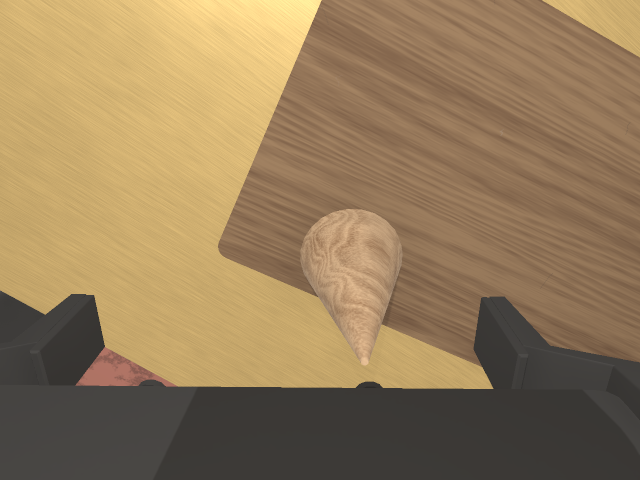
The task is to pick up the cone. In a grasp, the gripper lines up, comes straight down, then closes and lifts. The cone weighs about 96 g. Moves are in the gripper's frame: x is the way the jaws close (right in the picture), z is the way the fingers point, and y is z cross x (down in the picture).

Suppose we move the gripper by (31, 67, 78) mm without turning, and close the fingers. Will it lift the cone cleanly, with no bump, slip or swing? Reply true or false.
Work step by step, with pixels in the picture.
Open fingertips: (262, 353) and (472, 355)
Their height above the table: 103 mm
Way in: clear.
The fingers overlap it by 14 mm from their tips.
Width at the pads: 10 mm
Once gripped, the pads press on it about 15° from head-on.
Weight: about 96 g
Center of mass: (353, 277), 1 mm horizontally from the middle of where it's gripped
The pads can hold that.
Answer: true

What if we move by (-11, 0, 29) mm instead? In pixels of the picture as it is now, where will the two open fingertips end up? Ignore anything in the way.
(108, 273) and (416, 275)

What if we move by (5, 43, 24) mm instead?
(168, 389) and (454, 391)

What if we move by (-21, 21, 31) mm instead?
(90, 325) and (380, 327)

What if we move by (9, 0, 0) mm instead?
(133, 321) and (510, 323)

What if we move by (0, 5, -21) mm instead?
(63, 386) and (501, 389)

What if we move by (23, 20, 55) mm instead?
(230, 290) and (485, 291)

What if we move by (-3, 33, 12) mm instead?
(127, 388) and (443, 391)
